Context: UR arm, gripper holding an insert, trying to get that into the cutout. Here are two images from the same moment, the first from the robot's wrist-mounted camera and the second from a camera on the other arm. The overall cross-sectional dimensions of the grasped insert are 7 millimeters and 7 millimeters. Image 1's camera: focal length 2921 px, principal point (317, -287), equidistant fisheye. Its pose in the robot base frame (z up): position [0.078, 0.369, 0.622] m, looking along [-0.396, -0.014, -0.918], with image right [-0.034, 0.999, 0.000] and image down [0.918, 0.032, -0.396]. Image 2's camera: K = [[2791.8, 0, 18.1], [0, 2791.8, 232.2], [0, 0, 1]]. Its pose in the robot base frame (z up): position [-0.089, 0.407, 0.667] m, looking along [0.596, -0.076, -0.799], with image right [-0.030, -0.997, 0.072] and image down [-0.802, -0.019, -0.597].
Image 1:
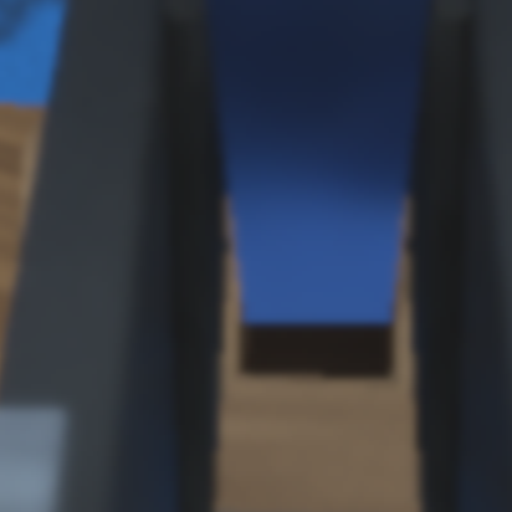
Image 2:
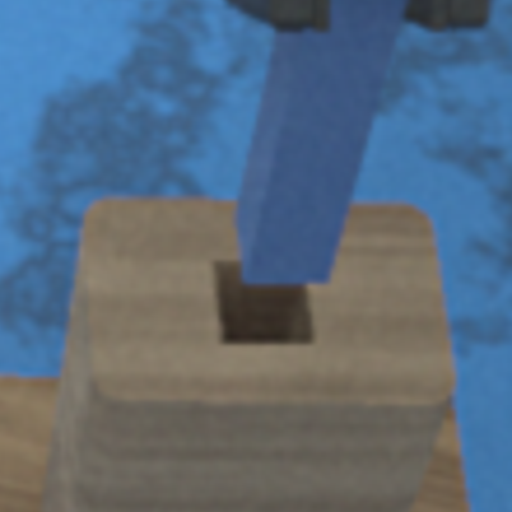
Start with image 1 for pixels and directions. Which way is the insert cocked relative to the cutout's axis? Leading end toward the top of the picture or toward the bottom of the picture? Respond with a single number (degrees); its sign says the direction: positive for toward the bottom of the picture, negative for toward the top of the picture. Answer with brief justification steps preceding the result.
Leading end at (317, 251)
30 mm back along its center line: (317, 79)
If it were straight, that would be at (317, 79)
The difference has a component of 0.0 px toward the bottom of the picture
At about 24.88 px/mm, that's 0.0 / 24.88 = 0.0 mm
Its upper end leans asin(0.0 / 30) = 0° that way
=> 0
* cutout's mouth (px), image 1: (317, 300)
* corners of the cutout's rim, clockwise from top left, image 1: (243, 222), (397, 227), (392, 378), (236, 373)
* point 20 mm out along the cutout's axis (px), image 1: (317, 208)
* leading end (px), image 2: (280, 250)
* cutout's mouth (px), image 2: (265, 303)
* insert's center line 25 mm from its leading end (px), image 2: (330, 53)
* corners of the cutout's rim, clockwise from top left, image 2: (215, 264), (306, 266), (315, 342), (222, 341)
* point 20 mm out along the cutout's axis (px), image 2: (301, 157)
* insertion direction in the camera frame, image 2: [-0.07, 0.60, 0.80]
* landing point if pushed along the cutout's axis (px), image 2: (266, 309)
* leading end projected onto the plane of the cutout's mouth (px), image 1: (317, 288)
